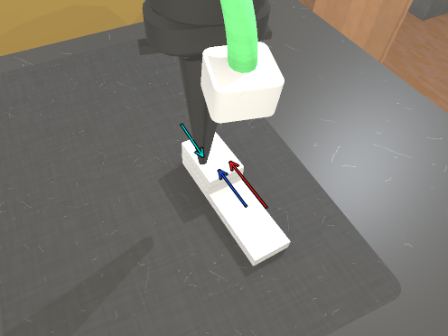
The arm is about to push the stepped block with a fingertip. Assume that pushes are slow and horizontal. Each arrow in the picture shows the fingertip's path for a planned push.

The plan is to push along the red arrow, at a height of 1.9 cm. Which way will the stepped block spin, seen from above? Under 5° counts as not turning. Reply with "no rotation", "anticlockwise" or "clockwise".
anticlockwise
